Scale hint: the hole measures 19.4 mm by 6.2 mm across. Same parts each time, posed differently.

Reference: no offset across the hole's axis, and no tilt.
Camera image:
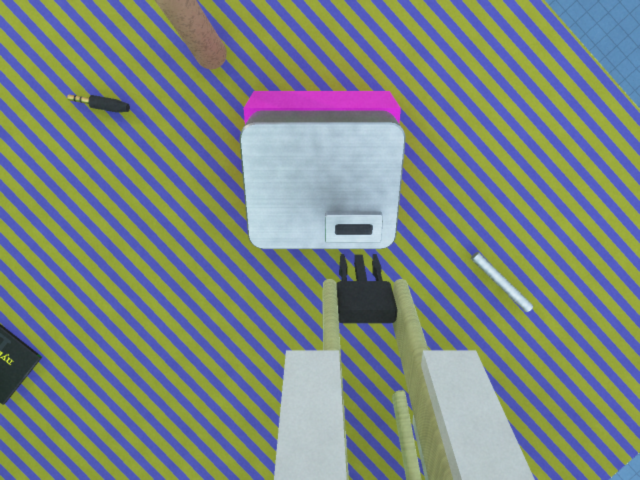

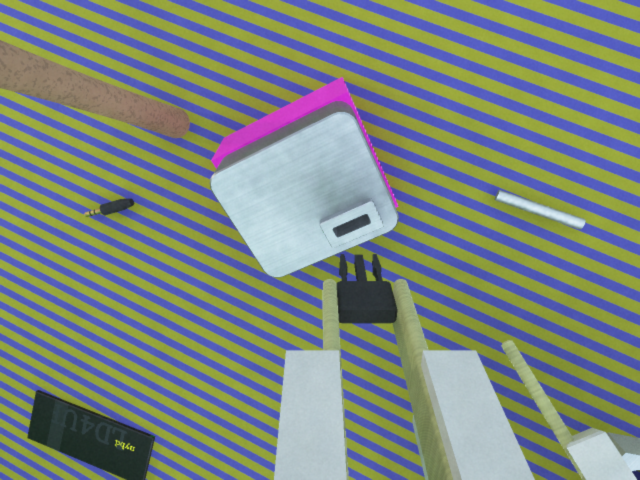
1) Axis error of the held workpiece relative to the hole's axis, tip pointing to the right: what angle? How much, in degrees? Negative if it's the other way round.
0

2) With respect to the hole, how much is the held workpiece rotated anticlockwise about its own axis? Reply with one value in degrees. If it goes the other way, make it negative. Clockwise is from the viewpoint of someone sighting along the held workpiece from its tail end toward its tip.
-26

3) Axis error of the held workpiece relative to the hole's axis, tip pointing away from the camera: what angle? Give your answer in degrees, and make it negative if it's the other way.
0

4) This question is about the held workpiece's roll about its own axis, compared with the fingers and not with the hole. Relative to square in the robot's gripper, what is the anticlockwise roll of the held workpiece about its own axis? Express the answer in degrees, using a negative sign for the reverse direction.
0

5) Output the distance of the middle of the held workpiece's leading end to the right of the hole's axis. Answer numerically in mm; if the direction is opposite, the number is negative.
0.7

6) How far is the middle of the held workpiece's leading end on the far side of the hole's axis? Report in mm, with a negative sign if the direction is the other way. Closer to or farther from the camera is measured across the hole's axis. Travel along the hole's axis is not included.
3.5
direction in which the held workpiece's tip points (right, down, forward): [0.00, -0.48, 0.88]

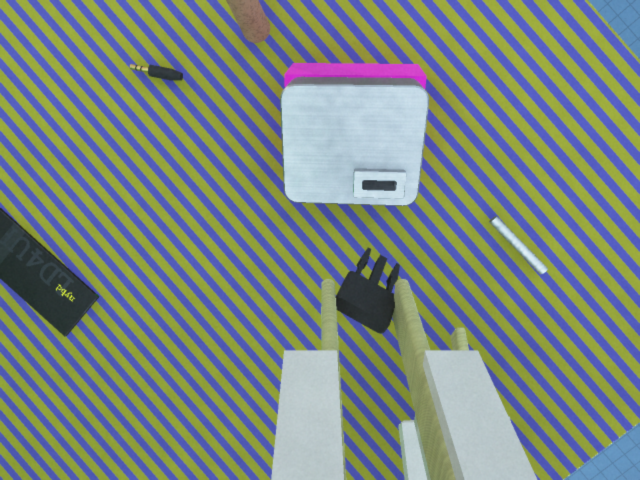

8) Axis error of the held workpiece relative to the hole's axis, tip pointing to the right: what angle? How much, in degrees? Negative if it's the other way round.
14

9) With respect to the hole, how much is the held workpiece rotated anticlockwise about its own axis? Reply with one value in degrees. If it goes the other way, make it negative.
-23

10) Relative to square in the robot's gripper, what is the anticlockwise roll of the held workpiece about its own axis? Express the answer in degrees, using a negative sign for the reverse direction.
-23

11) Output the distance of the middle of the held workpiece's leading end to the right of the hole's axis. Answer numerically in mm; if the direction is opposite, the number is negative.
-2.8

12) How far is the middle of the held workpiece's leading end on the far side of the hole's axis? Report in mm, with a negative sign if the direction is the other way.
10.7
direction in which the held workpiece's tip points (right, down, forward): [0.31, -0.46, 0.83]

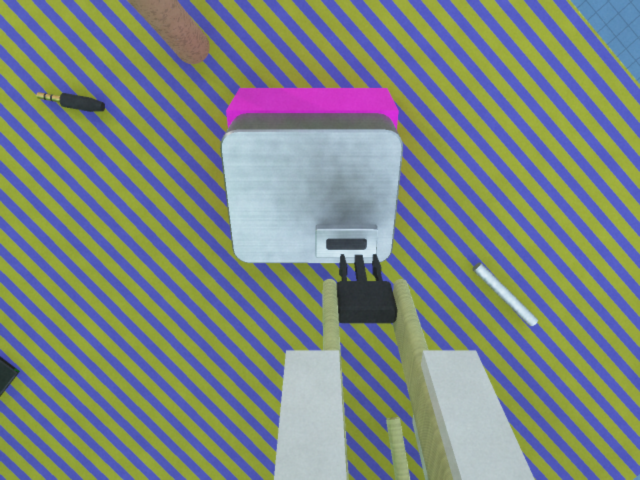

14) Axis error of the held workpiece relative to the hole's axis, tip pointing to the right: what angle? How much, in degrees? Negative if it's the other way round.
-1

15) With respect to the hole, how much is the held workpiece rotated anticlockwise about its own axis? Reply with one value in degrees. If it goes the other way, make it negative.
0

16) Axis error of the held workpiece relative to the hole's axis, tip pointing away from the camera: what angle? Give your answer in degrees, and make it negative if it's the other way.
3

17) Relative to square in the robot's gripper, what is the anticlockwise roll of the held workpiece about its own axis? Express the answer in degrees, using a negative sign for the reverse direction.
0

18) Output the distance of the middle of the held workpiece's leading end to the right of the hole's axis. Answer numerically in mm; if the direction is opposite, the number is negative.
4.7

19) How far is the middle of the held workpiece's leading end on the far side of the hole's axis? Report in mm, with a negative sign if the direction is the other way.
1.9
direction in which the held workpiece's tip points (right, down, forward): [0.00, -0.48, 0.88]

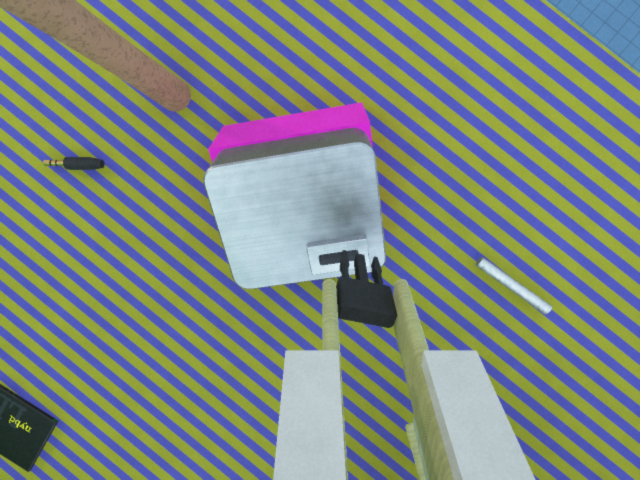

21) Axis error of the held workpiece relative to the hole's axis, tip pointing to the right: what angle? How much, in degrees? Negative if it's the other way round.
1

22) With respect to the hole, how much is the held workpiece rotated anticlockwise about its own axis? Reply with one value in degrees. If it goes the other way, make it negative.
-23

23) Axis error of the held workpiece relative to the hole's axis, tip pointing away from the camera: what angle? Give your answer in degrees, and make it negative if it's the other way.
-1

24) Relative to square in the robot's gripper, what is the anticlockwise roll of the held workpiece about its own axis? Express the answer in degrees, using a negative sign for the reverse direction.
-13

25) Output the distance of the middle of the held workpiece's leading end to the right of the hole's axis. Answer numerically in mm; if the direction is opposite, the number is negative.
9.3

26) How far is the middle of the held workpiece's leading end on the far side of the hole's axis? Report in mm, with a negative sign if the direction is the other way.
-5.5
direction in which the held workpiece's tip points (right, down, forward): [0.01, -0.49, 0.87]

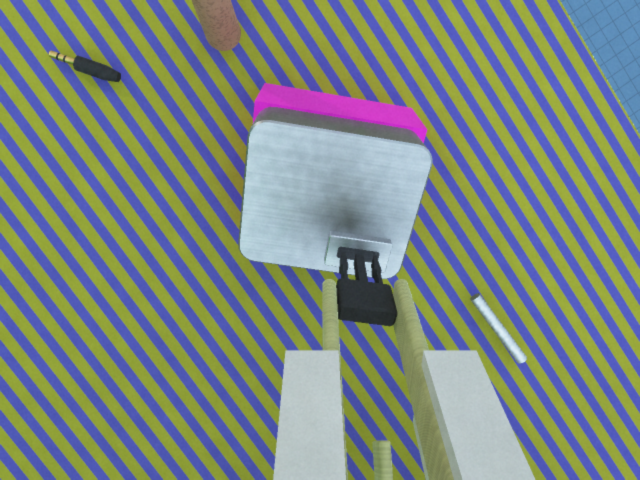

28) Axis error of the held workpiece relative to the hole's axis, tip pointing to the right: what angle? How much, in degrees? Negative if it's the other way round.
0

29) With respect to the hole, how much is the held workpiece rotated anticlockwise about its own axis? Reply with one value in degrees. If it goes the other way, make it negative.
0

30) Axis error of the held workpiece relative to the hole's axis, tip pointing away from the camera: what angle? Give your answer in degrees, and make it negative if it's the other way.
0

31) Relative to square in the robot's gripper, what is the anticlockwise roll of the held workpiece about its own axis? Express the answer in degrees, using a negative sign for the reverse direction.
-9

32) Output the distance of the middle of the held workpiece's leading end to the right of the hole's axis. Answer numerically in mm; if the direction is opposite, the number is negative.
-0.2

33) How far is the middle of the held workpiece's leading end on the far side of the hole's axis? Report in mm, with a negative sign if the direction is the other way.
0.1
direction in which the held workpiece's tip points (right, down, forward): [0.00, -0.48, 0.88]

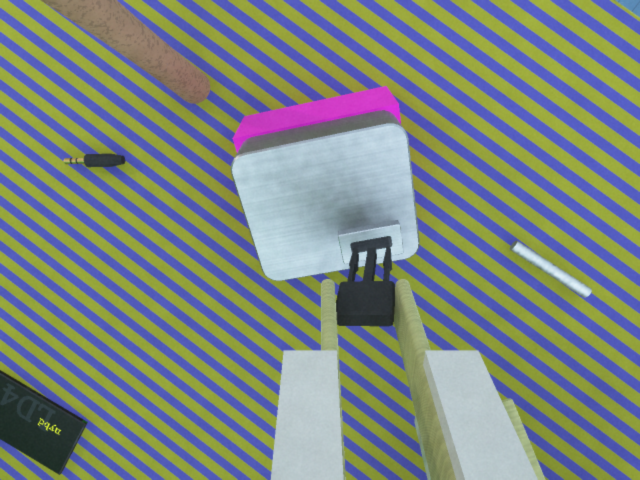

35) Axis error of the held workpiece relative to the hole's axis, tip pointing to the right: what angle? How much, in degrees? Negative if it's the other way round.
12

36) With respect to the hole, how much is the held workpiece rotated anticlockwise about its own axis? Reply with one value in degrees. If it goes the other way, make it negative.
-2

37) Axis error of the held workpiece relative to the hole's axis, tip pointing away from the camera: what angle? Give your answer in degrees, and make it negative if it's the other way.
-6

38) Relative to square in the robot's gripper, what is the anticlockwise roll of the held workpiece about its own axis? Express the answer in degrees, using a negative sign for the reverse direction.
11

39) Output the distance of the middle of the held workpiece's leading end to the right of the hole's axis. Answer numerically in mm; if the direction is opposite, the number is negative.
-0.1

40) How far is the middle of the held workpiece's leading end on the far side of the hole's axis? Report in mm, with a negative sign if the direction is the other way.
-2.2
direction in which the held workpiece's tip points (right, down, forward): [0.18, -0.60, 0.78]
